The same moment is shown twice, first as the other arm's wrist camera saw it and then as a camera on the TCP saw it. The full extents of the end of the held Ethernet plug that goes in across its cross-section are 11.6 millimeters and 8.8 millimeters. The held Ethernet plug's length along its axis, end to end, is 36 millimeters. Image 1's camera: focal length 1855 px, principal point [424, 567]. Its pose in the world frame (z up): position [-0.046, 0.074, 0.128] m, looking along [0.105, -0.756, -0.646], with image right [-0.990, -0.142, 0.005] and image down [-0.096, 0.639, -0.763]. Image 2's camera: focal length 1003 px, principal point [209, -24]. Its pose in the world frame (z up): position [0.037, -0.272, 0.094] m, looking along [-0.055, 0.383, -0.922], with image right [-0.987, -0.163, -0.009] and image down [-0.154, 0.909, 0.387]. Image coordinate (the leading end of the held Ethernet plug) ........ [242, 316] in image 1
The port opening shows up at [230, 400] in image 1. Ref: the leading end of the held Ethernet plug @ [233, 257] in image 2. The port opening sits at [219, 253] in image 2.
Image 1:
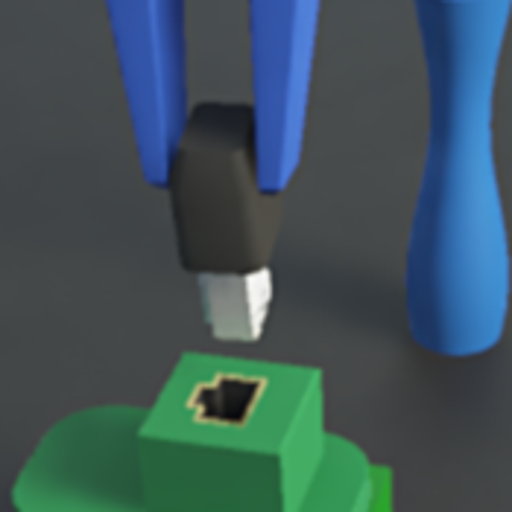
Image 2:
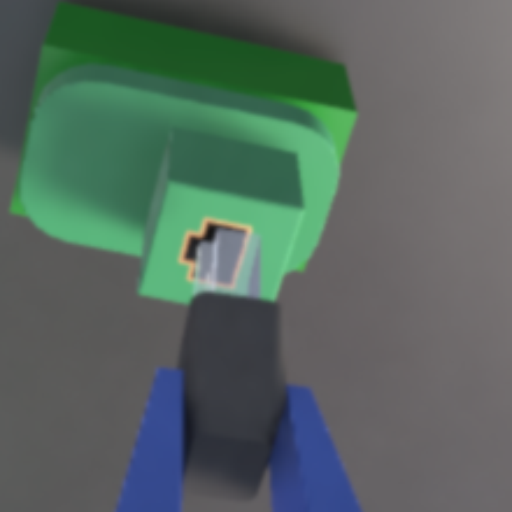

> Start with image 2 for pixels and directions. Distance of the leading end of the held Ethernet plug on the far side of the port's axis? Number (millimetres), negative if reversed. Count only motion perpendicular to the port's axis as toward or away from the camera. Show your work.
Image 2: tip at [233, 257], port at [219, 253]
Image 1: tip at [242, 316], port at [230, 400]
Let g be the gap along the axis, d the offset away from image 2's camera, and s the offset to the right in image 2
s ≈ 2.2 mm
In image 2 it looks 0.5 mm out along the axis: 0.62 g + 0.79 d - 0.01 s = 0.5
In image 1 it looks 13.2 mm out along the axis: 0.82 g - 0.57 d - 0.05 s = 13.2
Solving: g = 10.8 mm, d = -7.8 mm
Answer: -7.8
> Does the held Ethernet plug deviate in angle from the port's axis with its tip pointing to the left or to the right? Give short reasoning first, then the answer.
Tip at [233, 257]
30 mm back along its center line: [226, 427]
If it were straight, that would be at [235, 407]
The difference has a component of 9.3 px to the left
At about 7.7 px/mm, that's 9.3 / 7.7 = 1.2 mm
Its tail end leans asin(1.2 / 30) = 2° that way, so its tip points to the right
Answer: right
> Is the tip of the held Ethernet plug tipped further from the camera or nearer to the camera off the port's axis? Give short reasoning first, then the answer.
Tip at [233, 257]
30 mm back along its center line: [226, 427]
If it were straight, that would be at [235, 407]
The difference has a component of 21.5 px further from the camera
At about 5.79 px/mm, that's 21.5 / 5.79 = 3.7 mm
Its tail end leans asin(3.7 / 30) = 7° that way, so its tip points nearer to the camera
Answer: nearer
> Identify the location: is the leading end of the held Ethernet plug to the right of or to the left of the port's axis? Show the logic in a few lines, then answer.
Tip at [233, 257], port at [219, 253]
Gap along the axis ≈ 10.8 mm
Pushed straight in, it lands at [232, 215]
Its miss has a component of 13.4 px to the right
Scale that way ≈ 5.95 px/mm
Offset = 13.4 / 5.95 = 2.3 mm
Answer: right
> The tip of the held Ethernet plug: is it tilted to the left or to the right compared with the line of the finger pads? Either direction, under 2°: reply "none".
none
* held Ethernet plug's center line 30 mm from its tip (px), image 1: [222, 160]
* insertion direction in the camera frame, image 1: [-0.01, 0.76, 0.65]
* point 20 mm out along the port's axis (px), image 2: [219, 338]
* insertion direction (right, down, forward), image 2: [0.01, -0.39, 0.92]
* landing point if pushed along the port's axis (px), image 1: [246, 372]
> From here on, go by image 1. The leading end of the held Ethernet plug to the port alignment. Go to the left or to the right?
left
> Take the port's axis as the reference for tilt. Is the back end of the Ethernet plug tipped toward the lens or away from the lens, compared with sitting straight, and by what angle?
Toward the lens, 7°
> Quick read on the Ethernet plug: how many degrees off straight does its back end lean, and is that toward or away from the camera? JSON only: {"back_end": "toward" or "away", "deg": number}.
{"back_end": "toward", "deg": 7}
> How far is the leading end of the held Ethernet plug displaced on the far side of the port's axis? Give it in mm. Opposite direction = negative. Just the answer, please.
7.6
